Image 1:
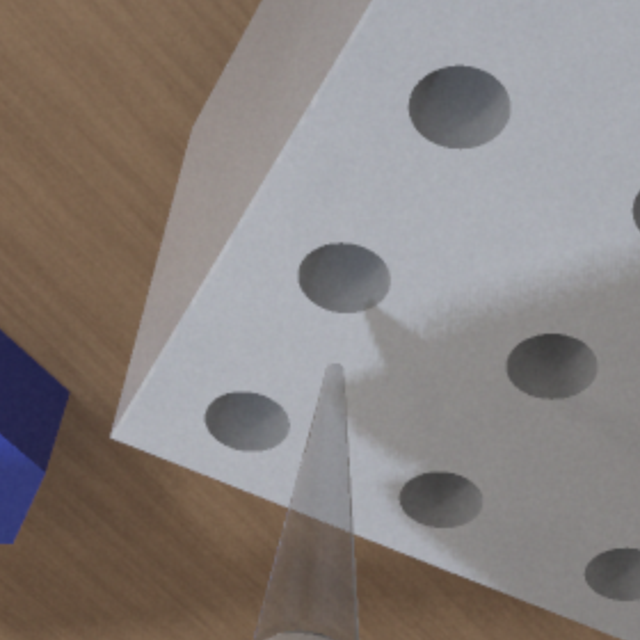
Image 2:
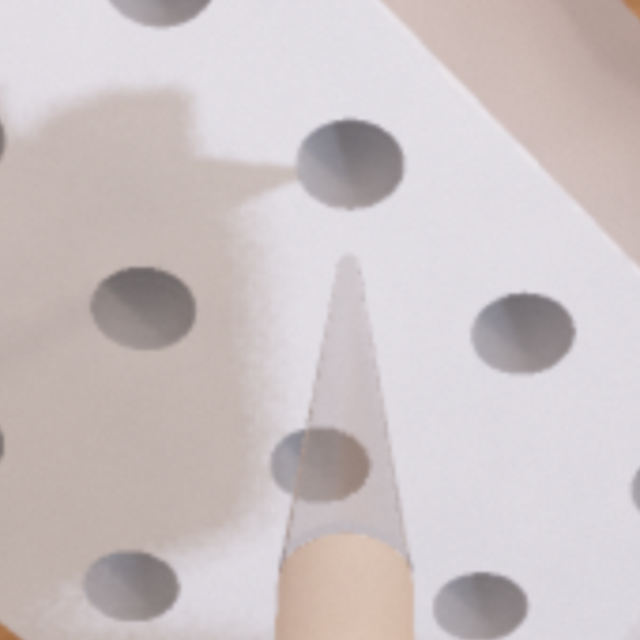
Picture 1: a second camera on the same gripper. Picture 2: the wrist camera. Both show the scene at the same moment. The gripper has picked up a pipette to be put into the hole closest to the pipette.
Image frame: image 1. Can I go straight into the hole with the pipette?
Yes. It's lined up and straight, so guide it straight in.
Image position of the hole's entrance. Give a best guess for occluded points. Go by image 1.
(344, 278)
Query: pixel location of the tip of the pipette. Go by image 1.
(335, 369)
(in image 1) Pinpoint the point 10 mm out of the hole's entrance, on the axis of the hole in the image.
(336, 352)
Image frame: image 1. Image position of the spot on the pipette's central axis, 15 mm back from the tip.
(321, 502)
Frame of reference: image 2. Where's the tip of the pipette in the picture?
(348, 261)
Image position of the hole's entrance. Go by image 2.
(350, 165)
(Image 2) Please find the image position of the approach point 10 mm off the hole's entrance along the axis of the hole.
(349, 242)
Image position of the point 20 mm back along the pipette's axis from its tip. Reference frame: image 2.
(346, 458)
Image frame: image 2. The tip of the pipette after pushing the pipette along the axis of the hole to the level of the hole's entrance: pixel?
(350, 165)
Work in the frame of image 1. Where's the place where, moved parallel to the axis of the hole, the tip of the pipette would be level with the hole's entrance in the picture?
(344, 278)
